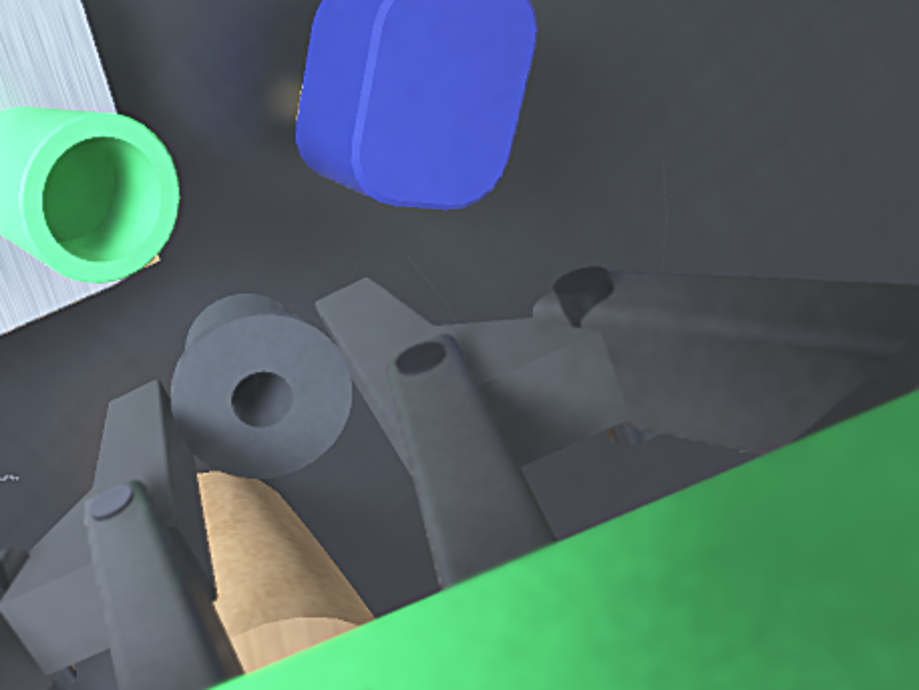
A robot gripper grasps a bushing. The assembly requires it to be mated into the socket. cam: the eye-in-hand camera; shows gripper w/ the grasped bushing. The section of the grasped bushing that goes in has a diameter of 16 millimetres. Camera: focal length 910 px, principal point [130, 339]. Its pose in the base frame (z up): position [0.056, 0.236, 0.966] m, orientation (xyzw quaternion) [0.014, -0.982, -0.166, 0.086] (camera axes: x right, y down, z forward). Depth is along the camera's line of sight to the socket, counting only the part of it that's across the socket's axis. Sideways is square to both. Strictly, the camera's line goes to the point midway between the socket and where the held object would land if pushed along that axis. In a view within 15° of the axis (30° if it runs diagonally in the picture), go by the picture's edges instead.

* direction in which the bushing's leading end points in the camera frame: [-0.02, -0.37, 0.93]
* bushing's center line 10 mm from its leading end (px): [254, 379]
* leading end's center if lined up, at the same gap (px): [119, 206]
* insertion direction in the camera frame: [-0.35, -0.25, 0.90]
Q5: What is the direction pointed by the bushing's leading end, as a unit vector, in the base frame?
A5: [-0.14, -0.04, -0.99]
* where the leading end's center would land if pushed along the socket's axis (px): [223, 337]
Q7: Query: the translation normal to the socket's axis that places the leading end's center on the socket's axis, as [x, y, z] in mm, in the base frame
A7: [18.4, -19.5, 2.1]
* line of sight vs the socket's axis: 20 degrees
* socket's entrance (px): [102, 200]
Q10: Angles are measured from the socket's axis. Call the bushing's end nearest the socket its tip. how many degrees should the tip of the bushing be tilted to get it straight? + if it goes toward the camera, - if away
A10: +15°
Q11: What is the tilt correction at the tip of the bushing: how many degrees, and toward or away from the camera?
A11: 15° toward the camera
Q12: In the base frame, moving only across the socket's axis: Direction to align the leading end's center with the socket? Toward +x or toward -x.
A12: +x
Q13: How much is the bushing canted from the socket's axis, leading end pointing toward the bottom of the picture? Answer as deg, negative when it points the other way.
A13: -14
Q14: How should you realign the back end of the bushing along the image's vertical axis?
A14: Tilt it up
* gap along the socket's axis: 6 mm
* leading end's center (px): [243, 349]
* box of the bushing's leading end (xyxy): [185, 293, 302, 402]
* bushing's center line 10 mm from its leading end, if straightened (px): [280, 370]
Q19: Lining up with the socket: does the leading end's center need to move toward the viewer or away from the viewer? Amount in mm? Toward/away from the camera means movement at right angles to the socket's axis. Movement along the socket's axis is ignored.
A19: toward, 25 mm
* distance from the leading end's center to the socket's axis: 27 mm
